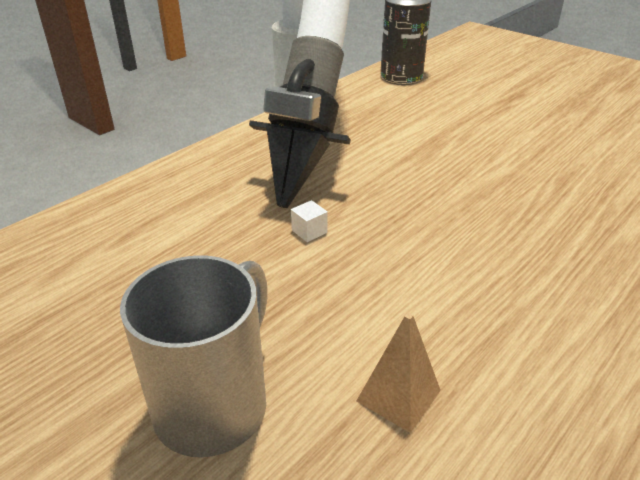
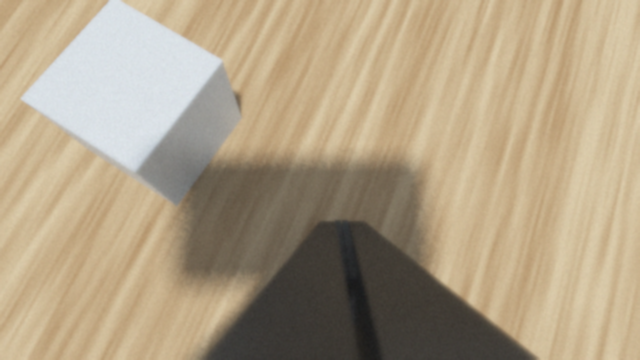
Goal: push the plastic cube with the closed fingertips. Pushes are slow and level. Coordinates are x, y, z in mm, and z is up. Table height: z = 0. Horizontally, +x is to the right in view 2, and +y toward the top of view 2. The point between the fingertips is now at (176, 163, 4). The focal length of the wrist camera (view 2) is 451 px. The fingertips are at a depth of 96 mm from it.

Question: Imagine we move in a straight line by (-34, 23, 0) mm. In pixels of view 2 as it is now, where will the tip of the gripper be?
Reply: (186, 140)

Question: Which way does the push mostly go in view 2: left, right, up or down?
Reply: left

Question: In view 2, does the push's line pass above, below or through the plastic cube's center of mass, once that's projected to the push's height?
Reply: Through it

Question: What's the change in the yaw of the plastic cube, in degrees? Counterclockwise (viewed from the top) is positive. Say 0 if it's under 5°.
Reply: 0
